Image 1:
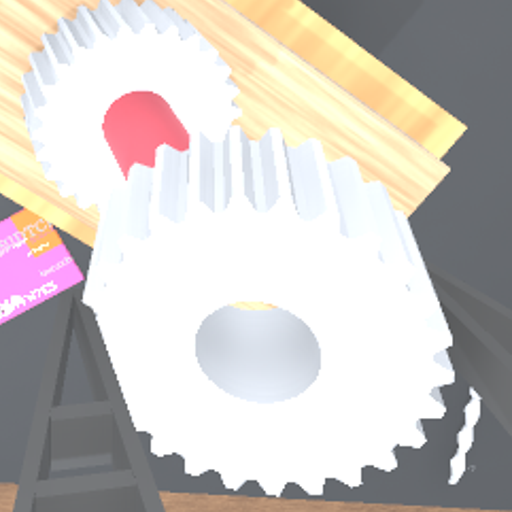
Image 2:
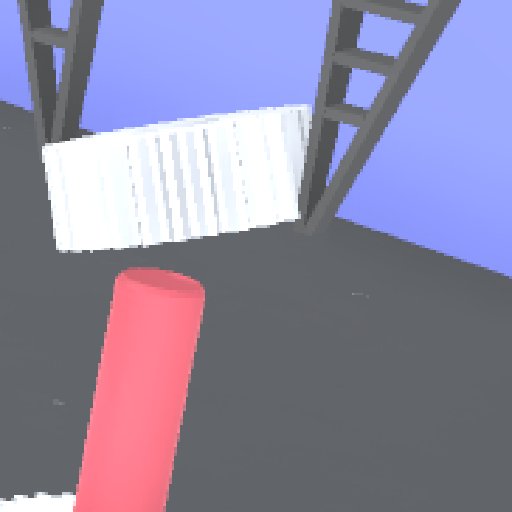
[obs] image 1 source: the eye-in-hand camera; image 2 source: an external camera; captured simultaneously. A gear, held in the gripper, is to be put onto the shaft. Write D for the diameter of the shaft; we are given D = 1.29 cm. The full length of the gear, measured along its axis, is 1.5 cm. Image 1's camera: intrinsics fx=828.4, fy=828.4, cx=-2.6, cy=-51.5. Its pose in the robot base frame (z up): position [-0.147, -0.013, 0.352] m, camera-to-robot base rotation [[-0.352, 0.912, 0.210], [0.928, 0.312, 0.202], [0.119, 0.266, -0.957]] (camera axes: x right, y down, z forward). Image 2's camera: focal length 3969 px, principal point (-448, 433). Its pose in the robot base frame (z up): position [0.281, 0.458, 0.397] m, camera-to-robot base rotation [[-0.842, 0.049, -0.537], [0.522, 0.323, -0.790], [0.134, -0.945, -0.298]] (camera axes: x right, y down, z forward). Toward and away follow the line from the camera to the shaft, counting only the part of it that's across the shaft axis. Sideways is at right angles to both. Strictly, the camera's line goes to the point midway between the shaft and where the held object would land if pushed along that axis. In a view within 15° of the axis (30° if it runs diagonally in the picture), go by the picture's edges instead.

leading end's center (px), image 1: (250, 265)
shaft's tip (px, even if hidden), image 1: (221, 262)
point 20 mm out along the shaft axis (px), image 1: (289, 376)
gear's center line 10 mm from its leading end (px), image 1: (254, 321)
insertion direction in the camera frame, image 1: [-0.12, -0.27, 0.96]
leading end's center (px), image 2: (190, 229)
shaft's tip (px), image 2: (162, 279)
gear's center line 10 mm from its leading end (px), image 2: (180, 159)
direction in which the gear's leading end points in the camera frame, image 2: [0.16, 0.98, 0.10]
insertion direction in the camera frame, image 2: [-0.13, 0.95, 0.30]
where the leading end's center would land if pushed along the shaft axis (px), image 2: (181, 276)
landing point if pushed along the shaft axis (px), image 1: (228, 231)
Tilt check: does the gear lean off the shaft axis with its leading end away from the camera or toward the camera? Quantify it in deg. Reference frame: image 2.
8° toward
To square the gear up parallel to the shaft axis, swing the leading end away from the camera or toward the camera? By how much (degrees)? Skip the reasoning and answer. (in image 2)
8° away
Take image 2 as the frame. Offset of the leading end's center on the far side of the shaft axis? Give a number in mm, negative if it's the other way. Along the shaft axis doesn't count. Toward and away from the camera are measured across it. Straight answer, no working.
4
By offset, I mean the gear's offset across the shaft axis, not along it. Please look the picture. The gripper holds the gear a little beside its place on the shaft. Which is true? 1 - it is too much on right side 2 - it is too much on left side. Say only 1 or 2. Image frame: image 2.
1
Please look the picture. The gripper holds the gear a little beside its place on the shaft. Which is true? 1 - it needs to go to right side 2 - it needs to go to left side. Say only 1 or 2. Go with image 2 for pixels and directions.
2
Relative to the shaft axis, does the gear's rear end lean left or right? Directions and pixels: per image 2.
left
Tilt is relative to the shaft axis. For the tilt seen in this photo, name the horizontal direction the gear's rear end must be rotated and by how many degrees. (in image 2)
Right, 19°
